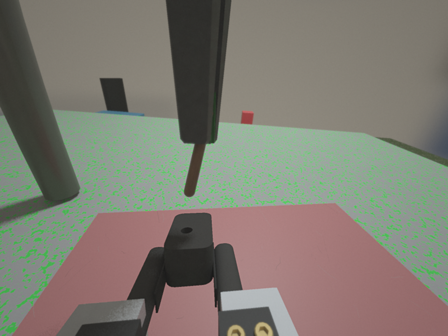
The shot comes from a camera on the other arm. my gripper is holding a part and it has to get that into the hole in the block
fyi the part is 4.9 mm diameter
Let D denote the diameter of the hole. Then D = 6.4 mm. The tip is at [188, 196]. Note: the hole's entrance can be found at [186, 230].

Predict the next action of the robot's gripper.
Swing the part's tail end 14° left and 7° to the near side, pivoting on its tip. Move the part 1 mm left and 16 mm to the far side. Then slide it straight in.
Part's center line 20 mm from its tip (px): [198, 151]
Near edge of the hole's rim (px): [186, 233]
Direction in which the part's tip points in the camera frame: [-0.22, 0.98, 0.00]
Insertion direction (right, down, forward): [0.00, 0.98, 0.17]
